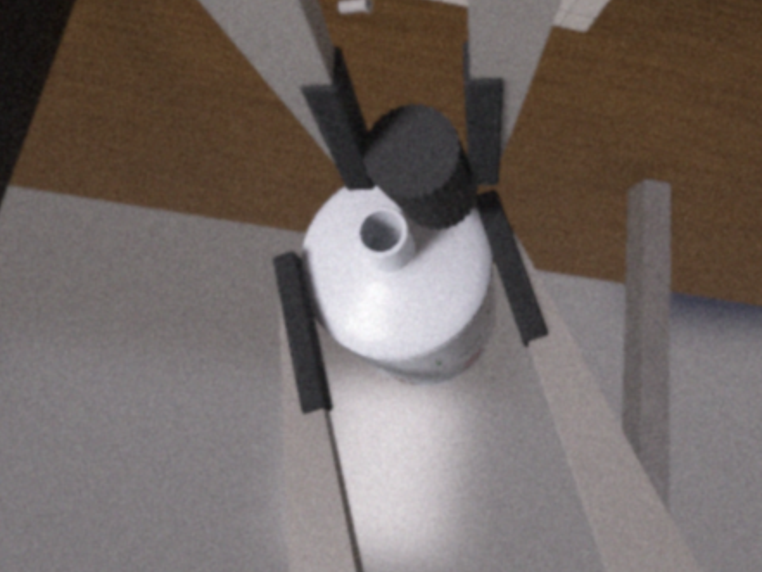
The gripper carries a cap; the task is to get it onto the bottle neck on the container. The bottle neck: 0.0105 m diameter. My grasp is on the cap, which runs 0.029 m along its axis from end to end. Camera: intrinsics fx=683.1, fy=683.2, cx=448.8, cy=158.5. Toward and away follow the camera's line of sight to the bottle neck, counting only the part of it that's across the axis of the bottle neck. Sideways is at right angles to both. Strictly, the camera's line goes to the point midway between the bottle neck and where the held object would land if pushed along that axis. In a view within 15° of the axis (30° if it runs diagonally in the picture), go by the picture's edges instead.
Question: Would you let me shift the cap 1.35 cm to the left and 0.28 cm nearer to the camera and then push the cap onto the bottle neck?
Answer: No. Swing the cap's back end 6 degrees to the right and 6 degrees further from the camera, pivoting on its leading end. Then make that move, and slide it straight on.
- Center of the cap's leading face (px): (439, 191)
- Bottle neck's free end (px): (381, 231)
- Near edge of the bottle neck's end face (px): (389, 255)
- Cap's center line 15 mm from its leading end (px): (426, 172)
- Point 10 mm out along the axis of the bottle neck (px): (372, 214)
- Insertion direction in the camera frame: [0.08, 0.41, 0.91]
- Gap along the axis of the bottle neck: 0.18 cm
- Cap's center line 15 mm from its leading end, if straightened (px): (431, 161)
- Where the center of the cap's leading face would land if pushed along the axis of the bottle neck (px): (439, 194)
